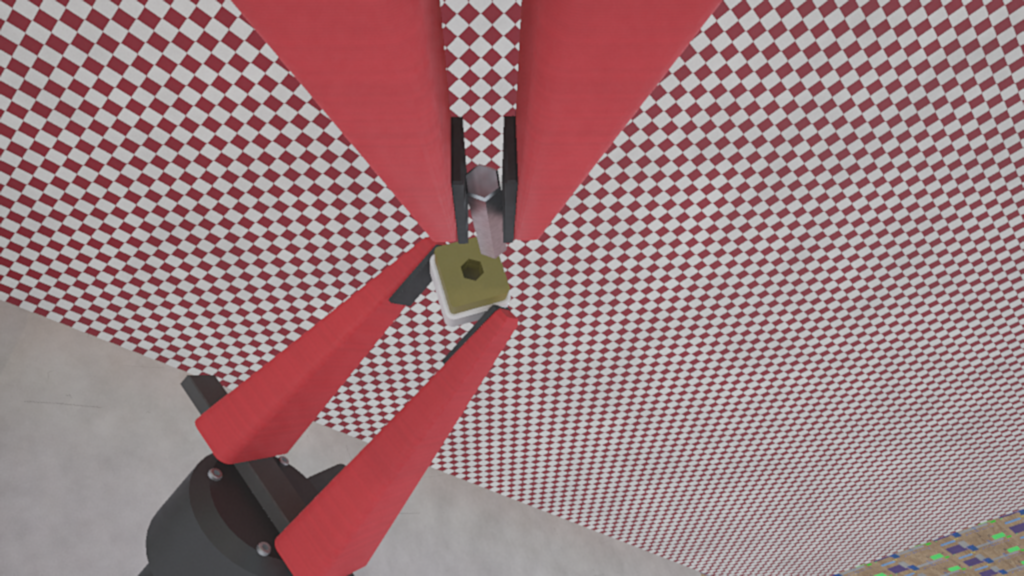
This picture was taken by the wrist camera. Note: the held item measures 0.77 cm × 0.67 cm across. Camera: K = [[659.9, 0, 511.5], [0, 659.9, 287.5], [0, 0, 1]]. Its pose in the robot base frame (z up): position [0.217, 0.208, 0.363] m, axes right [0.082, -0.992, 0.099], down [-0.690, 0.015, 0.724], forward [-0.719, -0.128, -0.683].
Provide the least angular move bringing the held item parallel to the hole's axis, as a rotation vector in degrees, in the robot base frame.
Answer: [4, 5, -7]

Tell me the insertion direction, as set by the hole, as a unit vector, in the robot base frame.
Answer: [-0.88, 0.00, -0.47]

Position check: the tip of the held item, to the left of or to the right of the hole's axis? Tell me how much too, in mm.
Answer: 4.2 mm right

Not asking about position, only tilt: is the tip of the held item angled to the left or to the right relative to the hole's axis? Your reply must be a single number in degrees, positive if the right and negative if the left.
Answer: 6

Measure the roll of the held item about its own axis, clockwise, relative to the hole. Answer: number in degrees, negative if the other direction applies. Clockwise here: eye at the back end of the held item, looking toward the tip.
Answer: 9

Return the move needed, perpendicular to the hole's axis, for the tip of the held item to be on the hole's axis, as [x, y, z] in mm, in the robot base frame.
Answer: [4.0, 2.2, -7.7]

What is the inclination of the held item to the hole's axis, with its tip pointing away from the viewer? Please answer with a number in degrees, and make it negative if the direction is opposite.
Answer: 6

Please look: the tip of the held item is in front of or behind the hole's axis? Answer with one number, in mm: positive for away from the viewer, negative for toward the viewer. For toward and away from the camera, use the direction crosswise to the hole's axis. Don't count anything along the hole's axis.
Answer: -7.9

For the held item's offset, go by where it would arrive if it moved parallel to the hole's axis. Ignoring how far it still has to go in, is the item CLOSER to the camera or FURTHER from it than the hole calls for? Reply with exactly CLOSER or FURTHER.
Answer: CLOSER

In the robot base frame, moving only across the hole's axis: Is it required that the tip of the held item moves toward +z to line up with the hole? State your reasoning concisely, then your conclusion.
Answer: Move to the right ≈ -4.2 mm, along [-0.11, -0.97, 0.22]
Move away from the viewer ≈ 7.9 mm, along [0.45, -0.25, -0.86]
z: -4.2 × 0.22 + 7.9 × -0.86 = -7.7 mm
So: No

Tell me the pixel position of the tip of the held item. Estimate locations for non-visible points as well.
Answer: [492, 244]

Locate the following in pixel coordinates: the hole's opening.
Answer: [472, 269]

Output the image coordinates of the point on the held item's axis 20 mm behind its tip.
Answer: [489, 222]

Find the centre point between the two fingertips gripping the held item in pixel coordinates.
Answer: [485, 214]

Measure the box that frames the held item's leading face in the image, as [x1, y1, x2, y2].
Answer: [481, 233, 504, 256]

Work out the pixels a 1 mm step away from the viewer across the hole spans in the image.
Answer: 2.9

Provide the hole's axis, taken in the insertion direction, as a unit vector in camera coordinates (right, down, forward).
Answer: [-0.12, 0.27, 0.95]

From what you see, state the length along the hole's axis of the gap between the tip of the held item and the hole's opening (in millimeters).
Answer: 48.8

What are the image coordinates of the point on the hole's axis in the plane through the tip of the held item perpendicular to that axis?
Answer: [483, 213]

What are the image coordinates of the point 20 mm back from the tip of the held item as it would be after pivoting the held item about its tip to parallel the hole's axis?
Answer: [500, 215]
